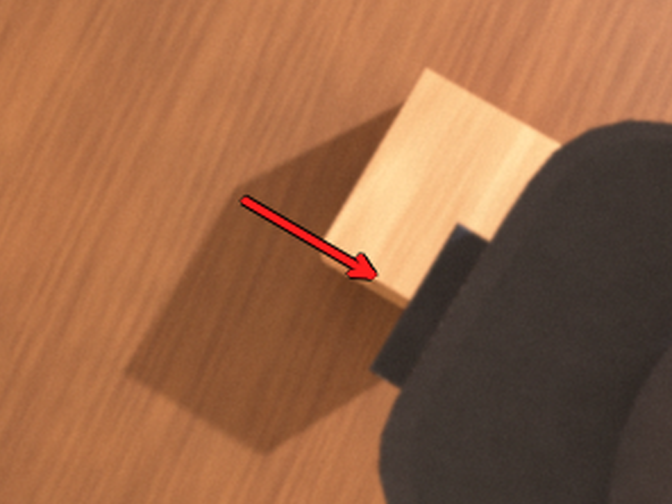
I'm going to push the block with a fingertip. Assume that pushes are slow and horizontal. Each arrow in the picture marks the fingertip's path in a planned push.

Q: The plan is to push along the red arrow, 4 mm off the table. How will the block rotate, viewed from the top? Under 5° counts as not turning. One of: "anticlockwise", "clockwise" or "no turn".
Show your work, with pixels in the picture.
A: The push goes from [245, 200] to [371, 274].
In the picture, it goes mostly right.
The center of mass is at [439, 205]. Projected to the push's height, it's at [437, 210].
The push's line passes below the center of mass.
Pushing right, below the center of mass, turns it counterclockwise.
Answer: anticlockwise
